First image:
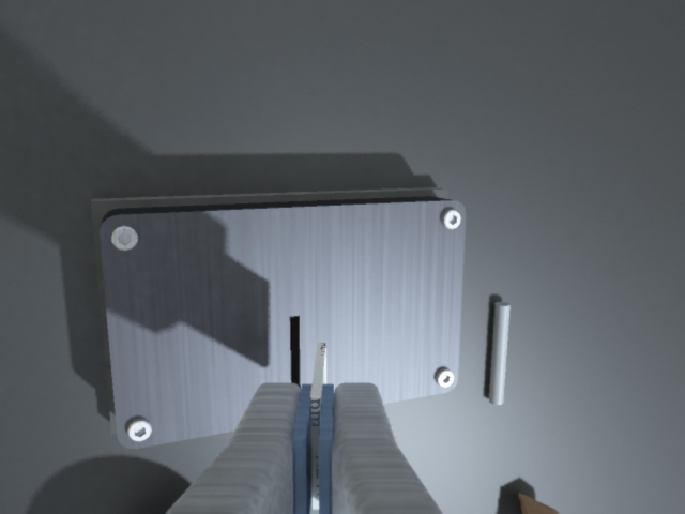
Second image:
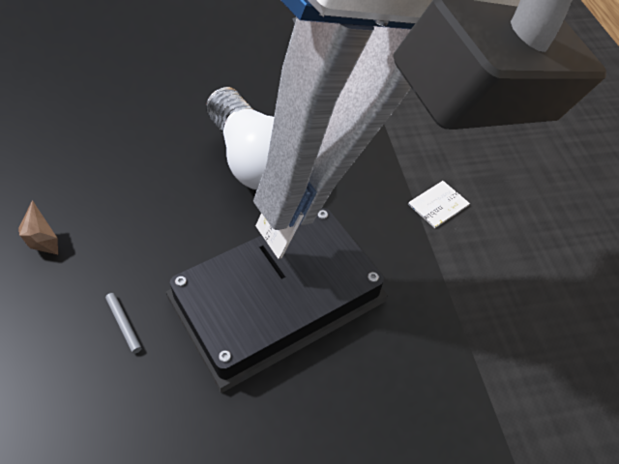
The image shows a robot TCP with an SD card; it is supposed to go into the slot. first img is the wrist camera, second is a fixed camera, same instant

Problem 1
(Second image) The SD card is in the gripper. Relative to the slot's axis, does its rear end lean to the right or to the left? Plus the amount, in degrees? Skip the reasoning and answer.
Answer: right, 19°
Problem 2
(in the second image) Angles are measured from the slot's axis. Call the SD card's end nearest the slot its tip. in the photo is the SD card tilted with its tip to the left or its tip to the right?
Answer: left
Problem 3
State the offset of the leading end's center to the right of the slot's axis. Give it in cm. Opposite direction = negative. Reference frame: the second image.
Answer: -0.20
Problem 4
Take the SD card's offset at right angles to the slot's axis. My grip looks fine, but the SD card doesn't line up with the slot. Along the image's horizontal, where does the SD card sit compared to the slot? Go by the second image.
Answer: To the left of it.
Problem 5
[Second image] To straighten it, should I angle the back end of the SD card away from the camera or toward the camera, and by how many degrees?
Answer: Toward the camera, 9 degrees
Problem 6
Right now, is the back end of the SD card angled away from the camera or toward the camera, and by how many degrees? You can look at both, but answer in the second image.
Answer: Away from the camera, 9 degrees
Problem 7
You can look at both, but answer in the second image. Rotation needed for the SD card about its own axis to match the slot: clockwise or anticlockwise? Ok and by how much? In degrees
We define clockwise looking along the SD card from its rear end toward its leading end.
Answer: 0°
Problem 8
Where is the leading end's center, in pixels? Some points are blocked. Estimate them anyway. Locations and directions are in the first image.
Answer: (322, 388)
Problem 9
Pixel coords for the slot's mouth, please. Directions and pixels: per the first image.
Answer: (295, 358)
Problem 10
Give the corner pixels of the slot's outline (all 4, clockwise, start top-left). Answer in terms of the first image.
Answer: (289, 316), (299, 315), (300, 398), (291, 400)
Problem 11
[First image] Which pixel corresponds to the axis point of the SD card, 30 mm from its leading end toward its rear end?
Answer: (316, 449)
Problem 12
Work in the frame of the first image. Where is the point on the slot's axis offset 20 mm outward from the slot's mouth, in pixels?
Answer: (318, 387)
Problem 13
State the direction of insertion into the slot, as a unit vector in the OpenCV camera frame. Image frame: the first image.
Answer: [-0.36, -0.19, 0.91]
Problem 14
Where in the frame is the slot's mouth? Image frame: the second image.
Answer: (272, 261)
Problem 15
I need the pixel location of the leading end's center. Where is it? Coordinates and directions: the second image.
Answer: (268, 241)
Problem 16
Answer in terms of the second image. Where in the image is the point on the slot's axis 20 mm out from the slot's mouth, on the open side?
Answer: (272, 240)
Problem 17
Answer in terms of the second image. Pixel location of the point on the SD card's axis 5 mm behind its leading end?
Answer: (271, 235)
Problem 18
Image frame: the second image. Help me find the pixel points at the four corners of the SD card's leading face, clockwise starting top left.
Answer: (255, 226), (258, 225), (281, 258), (278, 259)
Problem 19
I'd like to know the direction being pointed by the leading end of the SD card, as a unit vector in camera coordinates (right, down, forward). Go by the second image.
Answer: [-0.37, 0.68, 0.63]
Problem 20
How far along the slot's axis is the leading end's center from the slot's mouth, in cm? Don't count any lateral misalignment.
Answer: 1.84 cm
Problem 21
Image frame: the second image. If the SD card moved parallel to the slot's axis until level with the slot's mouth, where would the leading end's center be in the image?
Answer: (268, 261)
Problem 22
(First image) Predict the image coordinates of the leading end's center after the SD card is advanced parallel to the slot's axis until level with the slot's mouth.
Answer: (300, 361)
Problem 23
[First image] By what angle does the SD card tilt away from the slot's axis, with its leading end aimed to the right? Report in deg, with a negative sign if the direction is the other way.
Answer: +21
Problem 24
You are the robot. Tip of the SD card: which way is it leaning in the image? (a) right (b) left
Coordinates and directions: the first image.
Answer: a
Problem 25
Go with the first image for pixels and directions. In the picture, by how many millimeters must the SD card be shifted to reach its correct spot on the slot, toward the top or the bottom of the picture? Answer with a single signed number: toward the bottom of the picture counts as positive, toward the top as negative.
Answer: -1.3 mm
